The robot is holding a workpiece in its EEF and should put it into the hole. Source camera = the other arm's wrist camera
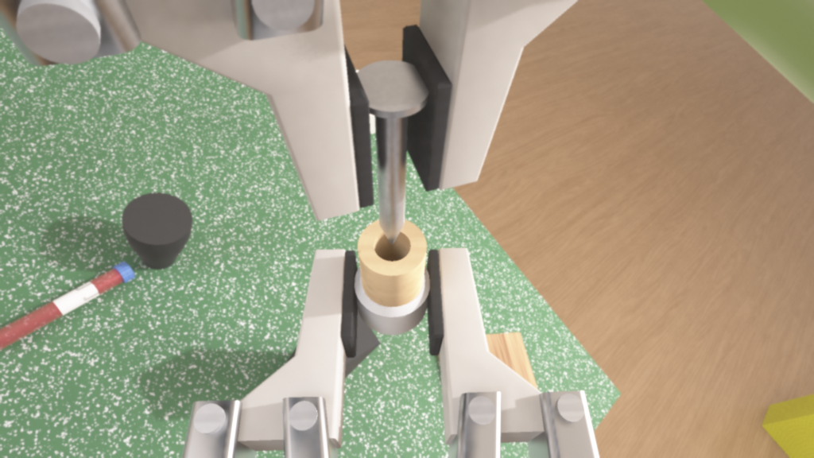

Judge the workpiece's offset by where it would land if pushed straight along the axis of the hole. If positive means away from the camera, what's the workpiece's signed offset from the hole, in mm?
-0.6 mm

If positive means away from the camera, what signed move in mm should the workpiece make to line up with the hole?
+0.6 mm

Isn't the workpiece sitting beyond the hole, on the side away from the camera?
No
